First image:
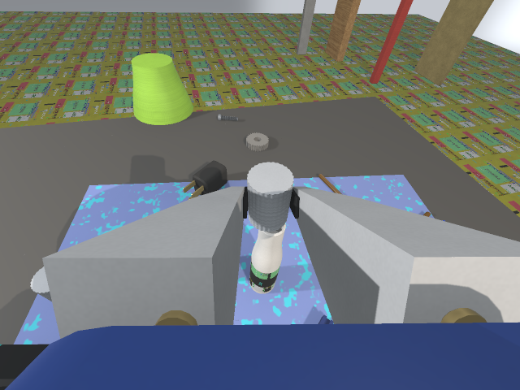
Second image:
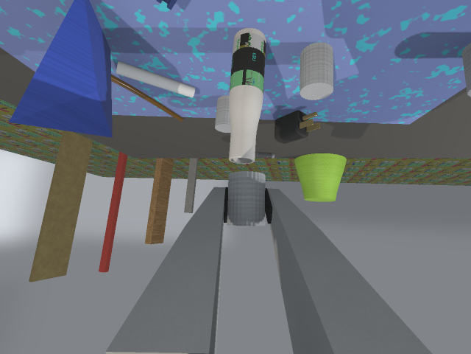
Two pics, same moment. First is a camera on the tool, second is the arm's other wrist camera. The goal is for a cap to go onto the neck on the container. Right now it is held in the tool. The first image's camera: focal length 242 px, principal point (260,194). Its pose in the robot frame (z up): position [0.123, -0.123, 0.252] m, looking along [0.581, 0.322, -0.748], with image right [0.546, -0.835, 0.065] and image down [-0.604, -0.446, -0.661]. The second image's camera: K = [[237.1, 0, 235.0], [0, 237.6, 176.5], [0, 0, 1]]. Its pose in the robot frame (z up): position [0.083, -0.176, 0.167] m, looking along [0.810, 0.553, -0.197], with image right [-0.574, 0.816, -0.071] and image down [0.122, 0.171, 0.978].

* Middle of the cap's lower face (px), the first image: (267,215)
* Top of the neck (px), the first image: (272,224)
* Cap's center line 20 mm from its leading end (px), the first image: (269,193)
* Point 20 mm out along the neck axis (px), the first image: (276,204)
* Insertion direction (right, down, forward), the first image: [-0.07, 0.66, 0.75]
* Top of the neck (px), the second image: (241,160)
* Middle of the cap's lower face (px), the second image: (246,175)
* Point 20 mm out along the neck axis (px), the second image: (239,191)
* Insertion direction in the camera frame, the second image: [0.07, -0.98, 0.20]
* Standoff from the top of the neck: 9 mm
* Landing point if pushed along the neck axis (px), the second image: (247,161)
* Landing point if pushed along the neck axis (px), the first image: (266,224)

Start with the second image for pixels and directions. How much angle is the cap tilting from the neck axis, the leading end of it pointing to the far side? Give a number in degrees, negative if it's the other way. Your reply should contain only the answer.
0

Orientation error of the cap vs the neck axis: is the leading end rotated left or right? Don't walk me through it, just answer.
Left

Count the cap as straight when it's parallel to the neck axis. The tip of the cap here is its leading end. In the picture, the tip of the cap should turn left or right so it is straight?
right

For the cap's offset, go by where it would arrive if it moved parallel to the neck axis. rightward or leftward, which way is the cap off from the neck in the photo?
rightward

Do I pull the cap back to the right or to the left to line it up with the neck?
left

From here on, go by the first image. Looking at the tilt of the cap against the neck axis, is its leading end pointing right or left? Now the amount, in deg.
3 degrees right

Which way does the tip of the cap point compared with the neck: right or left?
Right
